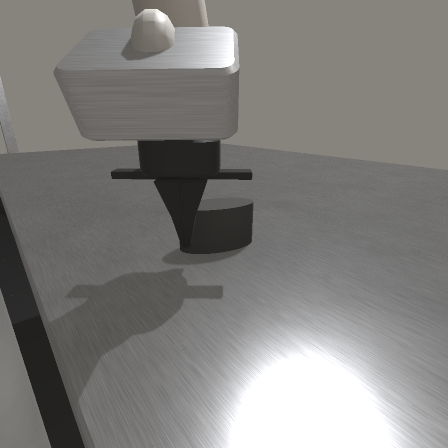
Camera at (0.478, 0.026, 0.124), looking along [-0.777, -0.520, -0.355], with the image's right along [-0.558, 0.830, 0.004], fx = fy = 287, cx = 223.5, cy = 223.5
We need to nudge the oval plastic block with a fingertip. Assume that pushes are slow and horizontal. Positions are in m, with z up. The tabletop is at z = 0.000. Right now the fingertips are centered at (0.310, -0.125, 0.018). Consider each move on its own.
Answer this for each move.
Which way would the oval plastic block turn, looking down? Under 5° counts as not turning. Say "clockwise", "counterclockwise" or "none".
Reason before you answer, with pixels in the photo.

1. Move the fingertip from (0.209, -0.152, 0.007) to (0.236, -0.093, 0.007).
Center of mass: (217, 224)
Path: (225, 219) to (259, 238)
Looking along the push, its line passes 0.037 m left of the center of mass.
Pushing on the left turns it clockwise.
Answer: clockwise

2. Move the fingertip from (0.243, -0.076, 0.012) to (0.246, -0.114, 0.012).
Center of mass: (217, 224)
Path: (271, 239) to (236, 232)
Looking along the push, its line passes 0.013 m right of the center of mass.
Pushing on the right turns it counterclockwise.
Answer: counterclockwise

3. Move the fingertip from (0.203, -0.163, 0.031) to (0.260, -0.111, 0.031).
Center of mass: (217, 224)
Path: (220, 197) to (232, 219)
Looking along the push, its line passes 0.013 m left of the center of mass.
Pushing on the left turns it clockwise.
Answer: clockwise

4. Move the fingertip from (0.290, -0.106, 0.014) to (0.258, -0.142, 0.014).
Center of mass: (217, 224)
Path: (218, 247) to (207, 228)
Looking along the push, its line passes 0.007 m left of the center of mass.
Pushing on the left turns it clockwise.
Answer: clockwise

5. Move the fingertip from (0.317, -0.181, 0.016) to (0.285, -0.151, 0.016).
Center of mass: (217, 224)
Path: (136, 236) to (183, 233)
Looking along the push, its line passes 0.001 m right of the center of mass.
That leaves almost no lever to turn it.
Answer: none
